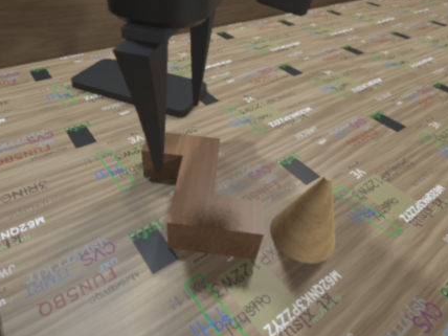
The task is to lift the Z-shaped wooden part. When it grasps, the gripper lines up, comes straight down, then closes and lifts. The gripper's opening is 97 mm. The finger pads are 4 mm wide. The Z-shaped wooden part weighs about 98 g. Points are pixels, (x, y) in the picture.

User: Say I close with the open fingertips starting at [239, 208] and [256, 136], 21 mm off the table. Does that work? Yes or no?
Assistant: No
